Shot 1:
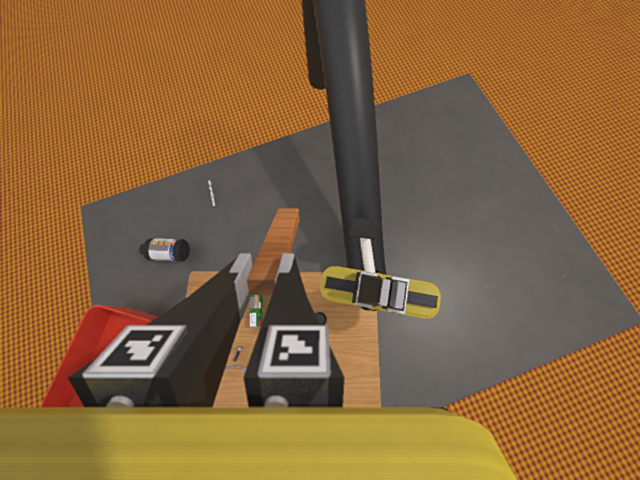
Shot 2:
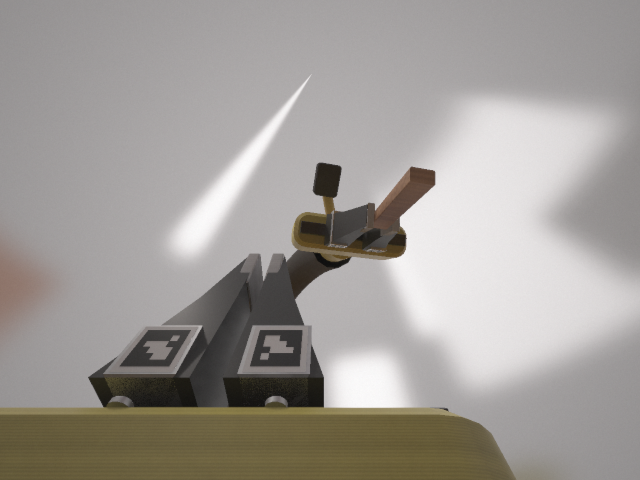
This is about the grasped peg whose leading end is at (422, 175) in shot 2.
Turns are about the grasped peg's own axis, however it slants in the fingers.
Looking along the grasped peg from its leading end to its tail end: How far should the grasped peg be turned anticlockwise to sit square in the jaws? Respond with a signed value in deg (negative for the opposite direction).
2
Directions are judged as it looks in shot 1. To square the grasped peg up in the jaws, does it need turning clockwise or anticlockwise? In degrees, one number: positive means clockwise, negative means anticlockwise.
2
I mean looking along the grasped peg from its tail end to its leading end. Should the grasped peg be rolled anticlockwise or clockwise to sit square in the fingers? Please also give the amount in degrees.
clockwise, 2 degrees
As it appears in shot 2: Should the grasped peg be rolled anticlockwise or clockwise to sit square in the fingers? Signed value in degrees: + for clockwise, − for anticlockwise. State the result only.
-2
